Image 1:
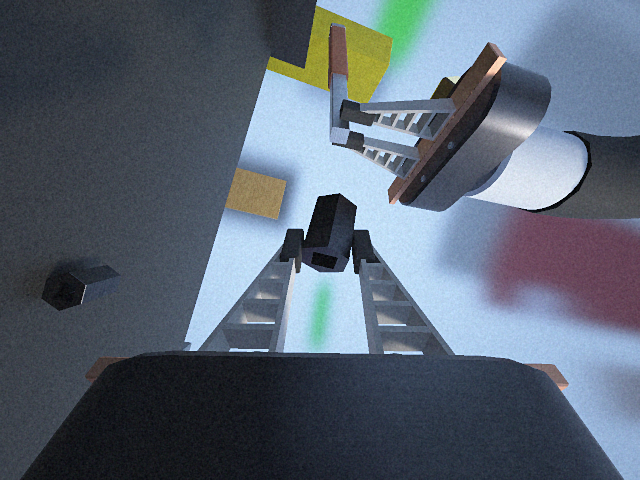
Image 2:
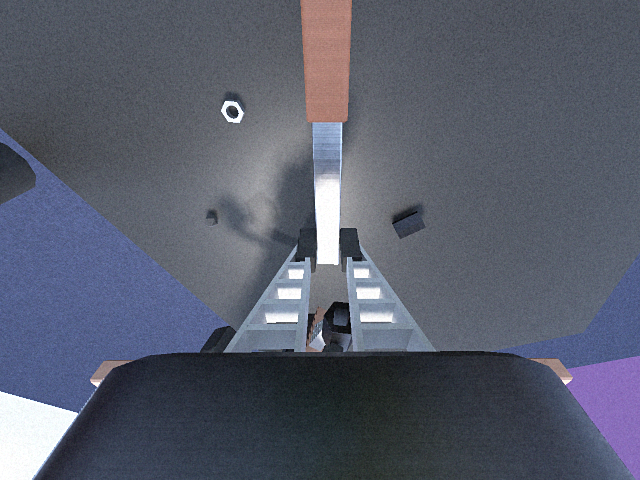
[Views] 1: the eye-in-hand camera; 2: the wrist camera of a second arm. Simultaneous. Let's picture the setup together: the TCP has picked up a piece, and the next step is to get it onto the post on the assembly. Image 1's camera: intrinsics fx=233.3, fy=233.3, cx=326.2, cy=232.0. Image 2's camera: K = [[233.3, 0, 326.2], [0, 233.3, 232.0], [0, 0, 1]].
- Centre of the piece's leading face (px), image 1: [335, 208]
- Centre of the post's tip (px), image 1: [339, 135]
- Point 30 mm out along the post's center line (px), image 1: [340, 165]
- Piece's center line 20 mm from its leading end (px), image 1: [329, 233]
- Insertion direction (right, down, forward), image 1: [0.01, -0.86, 0.52]
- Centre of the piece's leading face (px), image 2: [342, 317]
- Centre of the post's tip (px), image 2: [328, 257]
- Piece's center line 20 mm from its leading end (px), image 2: [339, 328]
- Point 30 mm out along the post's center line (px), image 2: [328, 291]
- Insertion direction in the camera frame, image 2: [-0.01, -0.83, -0.55]
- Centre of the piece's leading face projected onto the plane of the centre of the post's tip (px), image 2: [345, 256]
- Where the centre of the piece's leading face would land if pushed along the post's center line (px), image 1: [334, 147]
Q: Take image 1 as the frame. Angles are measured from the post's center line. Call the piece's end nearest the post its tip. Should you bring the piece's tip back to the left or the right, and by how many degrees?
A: The left, 9°
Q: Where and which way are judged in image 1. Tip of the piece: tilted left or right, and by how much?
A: Right by 9°
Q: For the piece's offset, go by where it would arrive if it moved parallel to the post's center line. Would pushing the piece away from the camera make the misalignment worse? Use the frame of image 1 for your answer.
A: Yes
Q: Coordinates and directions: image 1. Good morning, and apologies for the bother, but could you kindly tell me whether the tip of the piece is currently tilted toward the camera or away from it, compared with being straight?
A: Away
